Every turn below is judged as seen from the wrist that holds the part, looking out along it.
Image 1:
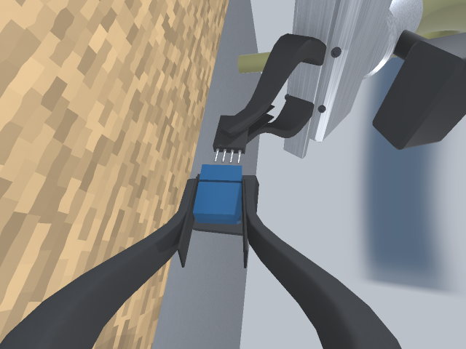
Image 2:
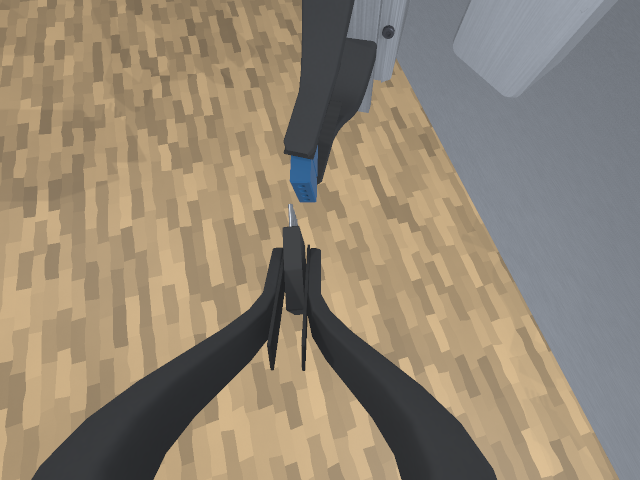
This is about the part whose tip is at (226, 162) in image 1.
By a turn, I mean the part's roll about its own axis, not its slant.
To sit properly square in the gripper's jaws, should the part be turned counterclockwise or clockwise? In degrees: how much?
3.6° clockwise
